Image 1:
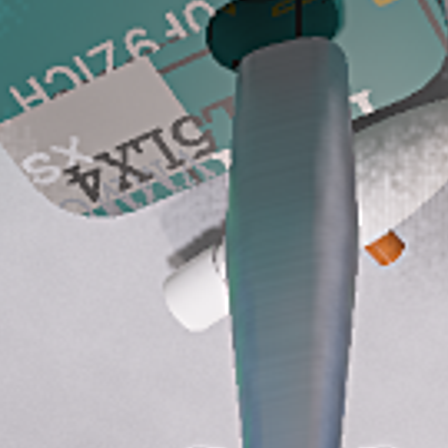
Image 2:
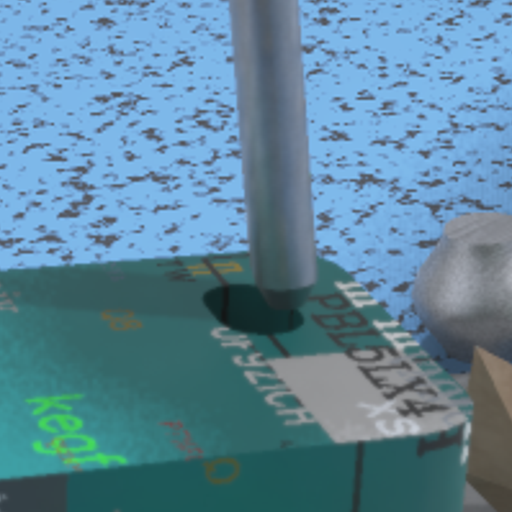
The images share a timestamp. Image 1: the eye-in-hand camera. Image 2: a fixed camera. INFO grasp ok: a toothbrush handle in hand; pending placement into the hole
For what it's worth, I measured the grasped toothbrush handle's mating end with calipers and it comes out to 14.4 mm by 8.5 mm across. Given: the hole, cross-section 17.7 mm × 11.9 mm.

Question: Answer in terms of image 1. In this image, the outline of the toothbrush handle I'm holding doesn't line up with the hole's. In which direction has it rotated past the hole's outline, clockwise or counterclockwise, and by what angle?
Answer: Clockwise, 13°.

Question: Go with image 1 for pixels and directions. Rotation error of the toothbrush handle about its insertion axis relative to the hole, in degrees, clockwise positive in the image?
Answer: +13

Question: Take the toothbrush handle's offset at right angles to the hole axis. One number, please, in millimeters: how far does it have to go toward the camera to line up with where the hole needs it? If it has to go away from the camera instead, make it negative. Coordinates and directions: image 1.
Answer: +4 mm

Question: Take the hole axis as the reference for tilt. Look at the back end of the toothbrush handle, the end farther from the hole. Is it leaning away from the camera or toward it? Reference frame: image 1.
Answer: Toward it

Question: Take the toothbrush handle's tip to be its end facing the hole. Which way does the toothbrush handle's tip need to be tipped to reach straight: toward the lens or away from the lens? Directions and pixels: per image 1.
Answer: Toward the lens, by 8°.
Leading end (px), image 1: (292, 58)
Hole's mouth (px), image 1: (271, 28)
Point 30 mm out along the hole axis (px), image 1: (267, 171)
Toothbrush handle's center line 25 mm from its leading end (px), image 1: (292, 154)
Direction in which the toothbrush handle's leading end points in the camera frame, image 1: [0.00, -0.59, 0.81]
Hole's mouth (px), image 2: (252, 309)
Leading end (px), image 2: (285, 298)
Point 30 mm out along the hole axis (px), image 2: (265, 98)
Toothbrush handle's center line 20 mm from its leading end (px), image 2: (275, 159)
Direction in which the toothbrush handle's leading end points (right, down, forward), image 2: [0.06, 0.93, 0.37]
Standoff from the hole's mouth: 1 mm
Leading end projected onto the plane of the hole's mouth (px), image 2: (285, 305)
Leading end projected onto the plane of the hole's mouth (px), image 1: (292, 54)

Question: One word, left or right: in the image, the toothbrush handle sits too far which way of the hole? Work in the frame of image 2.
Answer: right
